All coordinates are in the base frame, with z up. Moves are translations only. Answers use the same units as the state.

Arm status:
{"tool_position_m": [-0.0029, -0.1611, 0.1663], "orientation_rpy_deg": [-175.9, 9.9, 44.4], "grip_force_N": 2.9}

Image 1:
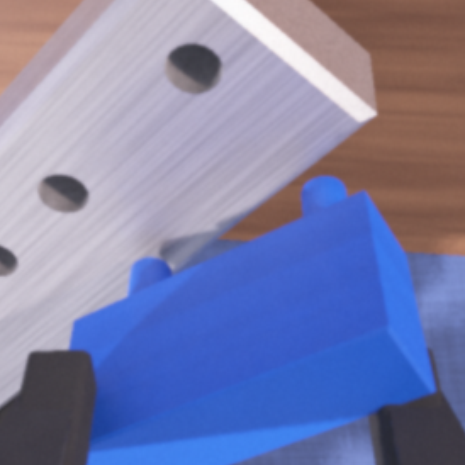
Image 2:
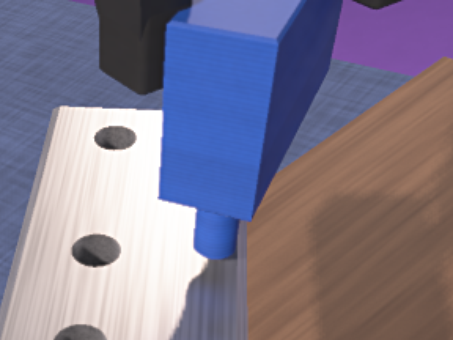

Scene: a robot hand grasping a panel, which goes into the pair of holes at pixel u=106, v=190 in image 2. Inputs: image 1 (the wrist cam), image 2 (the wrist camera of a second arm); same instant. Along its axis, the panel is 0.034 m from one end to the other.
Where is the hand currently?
[-0.0029, -0.1611, 0.1663]
